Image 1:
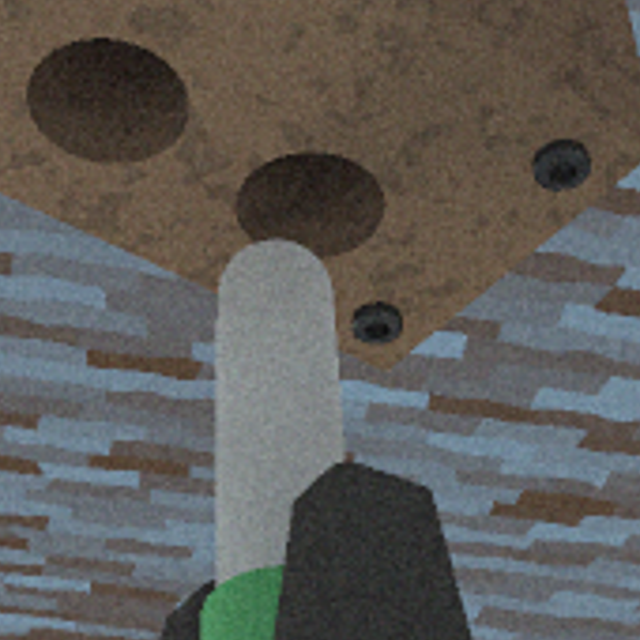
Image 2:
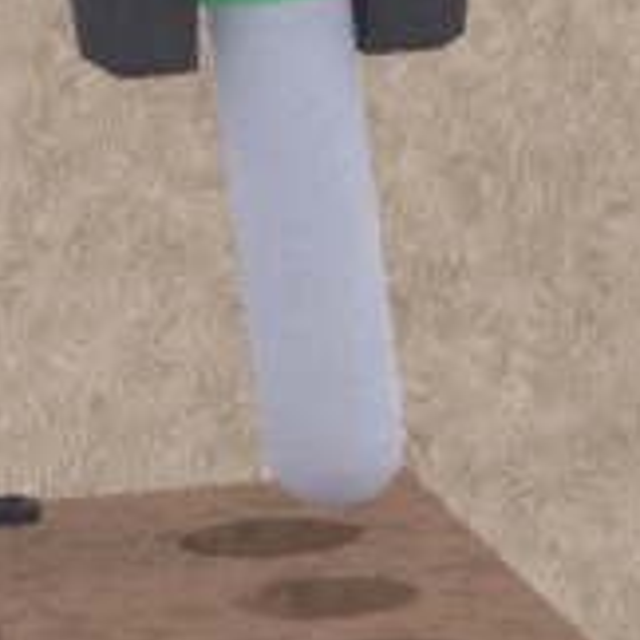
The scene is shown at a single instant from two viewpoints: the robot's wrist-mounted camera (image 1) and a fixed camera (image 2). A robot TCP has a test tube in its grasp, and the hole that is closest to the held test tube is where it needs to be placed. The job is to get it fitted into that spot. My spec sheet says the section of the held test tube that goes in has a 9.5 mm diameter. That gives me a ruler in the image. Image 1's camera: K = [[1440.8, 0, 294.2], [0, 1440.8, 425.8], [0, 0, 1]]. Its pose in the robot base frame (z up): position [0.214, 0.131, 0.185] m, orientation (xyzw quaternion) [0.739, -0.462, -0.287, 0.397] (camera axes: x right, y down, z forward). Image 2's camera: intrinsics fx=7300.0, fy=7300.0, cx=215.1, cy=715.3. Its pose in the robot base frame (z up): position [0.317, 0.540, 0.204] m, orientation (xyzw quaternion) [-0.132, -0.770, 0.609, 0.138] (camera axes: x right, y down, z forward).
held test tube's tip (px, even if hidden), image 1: (274, 258)
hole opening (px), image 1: (310, 208)
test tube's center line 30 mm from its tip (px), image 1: (283, 547)
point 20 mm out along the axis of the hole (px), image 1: (313, 400)
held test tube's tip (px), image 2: (342, 504)
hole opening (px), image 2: (270, 537)
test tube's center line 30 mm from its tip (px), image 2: (286, 69)
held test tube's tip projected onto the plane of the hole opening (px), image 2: (344, 531)
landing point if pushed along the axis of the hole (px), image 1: (274, 242)
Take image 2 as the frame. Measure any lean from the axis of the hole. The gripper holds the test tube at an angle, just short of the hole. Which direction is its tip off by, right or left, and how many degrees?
Right, 4 degrees
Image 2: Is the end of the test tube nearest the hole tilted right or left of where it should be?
right
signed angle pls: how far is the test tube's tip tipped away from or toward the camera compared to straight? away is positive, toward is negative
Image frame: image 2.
+2°
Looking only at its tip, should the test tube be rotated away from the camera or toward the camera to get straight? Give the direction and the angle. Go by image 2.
Toward the camera, 2°
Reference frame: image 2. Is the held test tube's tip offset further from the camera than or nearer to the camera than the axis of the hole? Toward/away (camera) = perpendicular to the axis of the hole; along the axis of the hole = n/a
further
